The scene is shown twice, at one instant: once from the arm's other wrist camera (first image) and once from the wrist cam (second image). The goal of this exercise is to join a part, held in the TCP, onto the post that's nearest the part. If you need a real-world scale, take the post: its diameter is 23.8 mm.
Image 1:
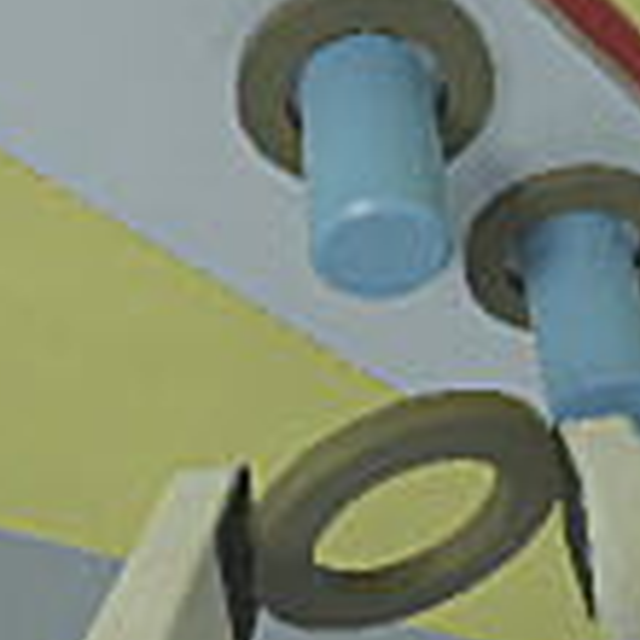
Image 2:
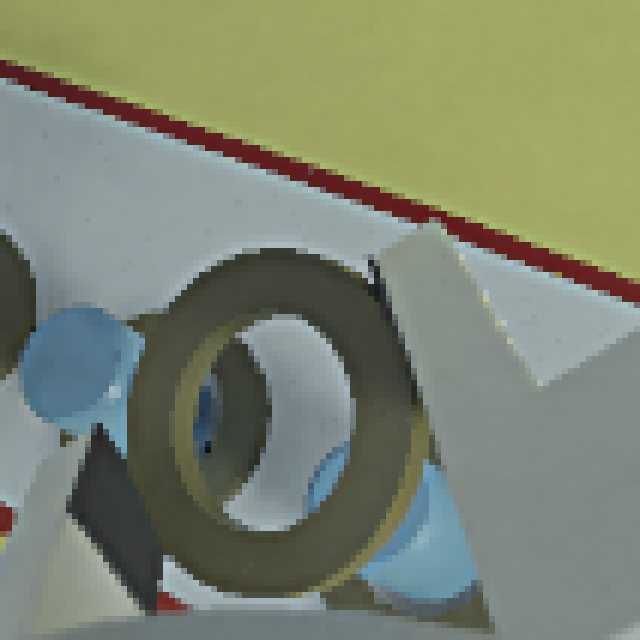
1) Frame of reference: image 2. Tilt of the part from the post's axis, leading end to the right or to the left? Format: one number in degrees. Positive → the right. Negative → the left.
16
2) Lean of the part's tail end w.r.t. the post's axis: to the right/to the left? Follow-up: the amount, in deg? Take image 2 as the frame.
16° left
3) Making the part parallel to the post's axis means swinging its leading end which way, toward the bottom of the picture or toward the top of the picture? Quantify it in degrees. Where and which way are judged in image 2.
8° down
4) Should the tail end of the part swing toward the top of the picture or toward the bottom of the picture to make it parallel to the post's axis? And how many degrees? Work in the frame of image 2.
8° up
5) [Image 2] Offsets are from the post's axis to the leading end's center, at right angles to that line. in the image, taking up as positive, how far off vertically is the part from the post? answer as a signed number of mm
+2.2 mm
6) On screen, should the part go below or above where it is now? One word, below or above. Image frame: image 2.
below
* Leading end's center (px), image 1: (399, 504)
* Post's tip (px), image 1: (381, 257)
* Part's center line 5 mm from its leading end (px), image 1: (413, 532)
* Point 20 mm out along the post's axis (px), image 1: (391, 352)
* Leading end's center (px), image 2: (279, 424)
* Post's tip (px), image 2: (369, 501)
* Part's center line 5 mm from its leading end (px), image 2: (258, 422)
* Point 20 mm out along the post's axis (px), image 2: (334, 478)
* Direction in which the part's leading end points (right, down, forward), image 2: [0.58, 0.15, 0.80]
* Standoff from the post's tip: 46.2 mm
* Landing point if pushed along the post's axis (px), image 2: (370, 488)
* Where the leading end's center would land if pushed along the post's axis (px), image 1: (376, 265)
